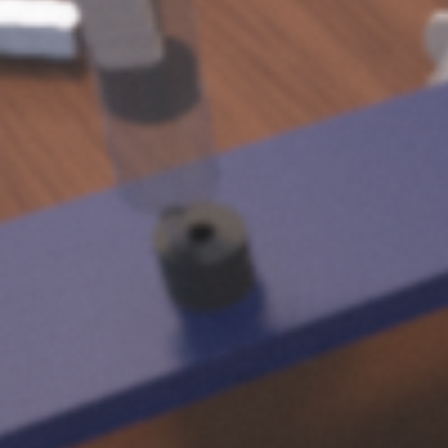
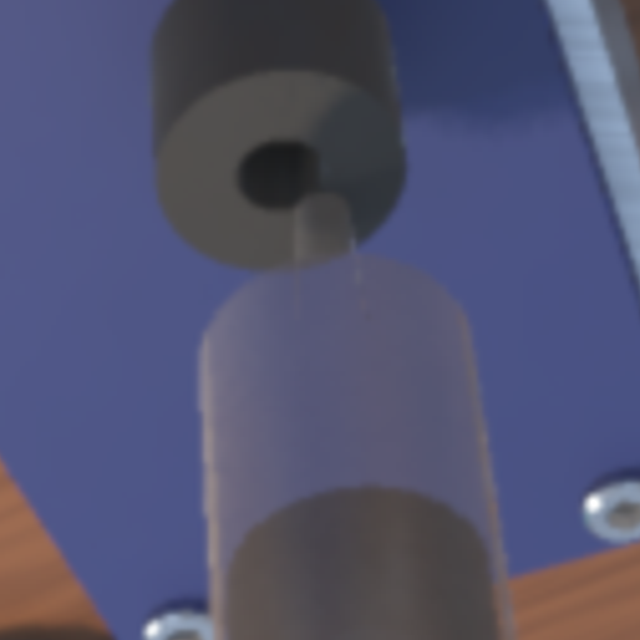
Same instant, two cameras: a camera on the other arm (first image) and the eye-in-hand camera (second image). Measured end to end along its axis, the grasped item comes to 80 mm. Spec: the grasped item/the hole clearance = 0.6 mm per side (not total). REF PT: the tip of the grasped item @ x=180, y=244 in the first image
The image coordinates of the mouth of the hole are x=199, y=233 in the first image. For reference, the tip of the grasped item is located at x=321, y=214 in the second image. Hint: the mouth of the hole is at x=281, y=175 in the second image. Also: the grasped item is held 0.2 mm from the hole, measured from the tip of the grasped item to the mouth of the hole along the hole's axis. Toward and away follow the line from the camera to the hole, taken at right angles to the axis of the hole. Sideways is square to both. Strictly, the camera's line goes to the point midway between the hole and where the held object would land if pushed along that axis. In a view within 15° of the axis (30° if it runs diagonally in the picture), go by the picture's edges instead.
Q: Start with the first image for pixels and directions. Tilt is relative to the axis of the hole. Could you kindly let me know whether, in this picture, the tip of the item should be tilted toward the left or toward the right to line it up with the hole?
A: The tip should be tilted toward the right.

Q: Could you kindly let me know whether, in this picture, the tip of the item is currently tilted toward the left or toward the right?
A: The tip is tilted toward the left.

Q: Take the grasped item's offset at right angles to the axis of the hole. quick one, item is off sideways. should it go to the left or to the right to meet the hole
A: to the right

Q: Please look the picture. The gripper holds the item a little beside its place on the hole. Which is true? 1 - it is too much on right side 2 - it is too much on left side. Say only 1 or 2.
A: 2

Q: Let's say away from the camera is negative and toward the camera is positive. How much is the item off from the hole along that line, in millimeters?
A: +1.9 mm
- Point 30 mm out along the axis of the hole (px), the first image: x=165, y=85
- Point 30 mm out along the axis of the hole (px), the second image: x=318, y=562
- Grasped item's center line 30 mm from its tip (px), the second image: x=357, y=585
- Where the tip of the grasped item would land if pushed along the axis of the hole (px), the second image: x=321, y=212
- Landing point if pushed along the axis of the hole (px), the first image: x=180, y=245

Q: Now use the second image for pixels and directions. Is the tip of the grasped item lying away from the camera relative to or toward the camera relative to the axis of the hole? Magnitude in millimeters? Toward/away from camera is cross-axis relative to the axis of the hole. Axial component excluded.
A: Away, 3.1 mm
